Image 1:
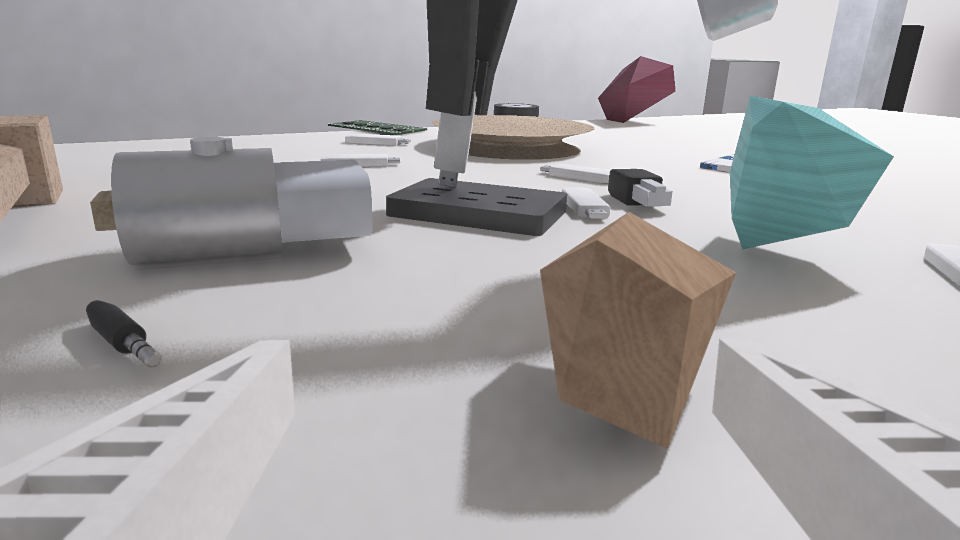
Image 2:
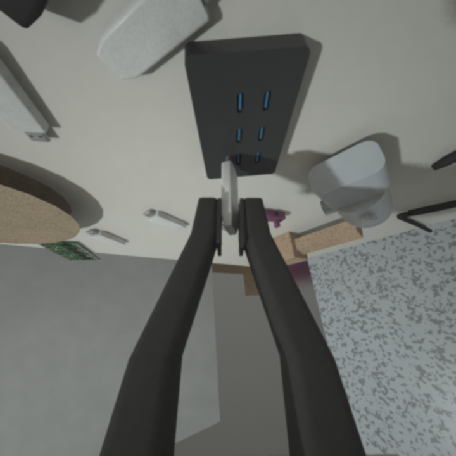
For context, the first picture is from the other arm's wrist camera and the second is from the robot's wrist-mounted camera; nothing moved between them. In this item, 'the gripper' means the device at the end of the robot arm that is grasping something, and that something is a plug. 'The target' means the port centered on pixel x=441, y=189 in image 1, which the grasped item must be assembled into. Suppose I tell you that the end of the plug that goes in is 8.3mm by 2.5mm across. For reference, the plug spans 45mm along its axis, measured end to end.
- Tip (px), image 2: (229, 161)
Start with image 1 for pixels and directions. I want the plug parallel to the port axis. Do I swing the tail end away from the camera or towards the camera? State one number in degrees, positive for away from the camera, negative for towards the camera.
-1.6
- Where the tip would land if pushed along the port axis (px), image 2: (229, 160)
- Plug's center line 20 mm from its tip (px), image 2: (230, 188)
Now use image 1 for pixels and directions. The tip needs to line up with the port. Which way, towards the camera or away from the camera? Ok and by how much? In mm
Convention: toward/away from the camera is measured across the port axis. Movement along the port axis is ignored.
4.4 mm towards
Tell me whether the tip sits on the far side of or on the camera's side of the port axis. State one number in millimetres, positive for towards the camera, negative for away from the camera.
-4.4
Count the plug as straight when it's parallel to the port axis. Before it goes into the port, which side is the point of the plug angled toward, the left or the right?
It's angled toward the left.
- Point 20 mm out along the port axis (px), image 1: (441, 143)
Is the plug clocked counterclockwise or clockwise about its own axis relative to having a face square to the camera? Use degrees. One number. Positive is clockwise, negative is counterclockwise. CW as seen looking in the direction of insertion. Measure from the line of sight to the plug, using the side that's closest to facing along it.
6.7
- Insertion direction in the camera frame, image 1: [-0.03, 0.94, 0.35]
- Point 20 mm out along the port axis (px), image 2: (242, 189)
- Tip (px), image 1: (447, 185)
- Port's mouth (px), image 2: (238, 159)
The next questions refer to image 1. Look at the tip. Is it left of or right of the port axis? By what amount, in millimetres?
2.4 mm right
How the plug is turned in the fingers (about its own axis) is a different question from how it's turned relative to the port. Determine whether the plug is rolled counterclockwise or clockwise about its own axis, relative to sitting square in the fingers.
Counterclockwise
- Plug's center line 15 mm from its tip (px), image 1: (452, 152)
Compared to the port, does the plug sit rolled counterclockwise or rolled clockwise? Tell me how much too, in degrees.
15.4° counterclockwise
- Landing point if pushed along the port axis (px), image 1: (447, 187)
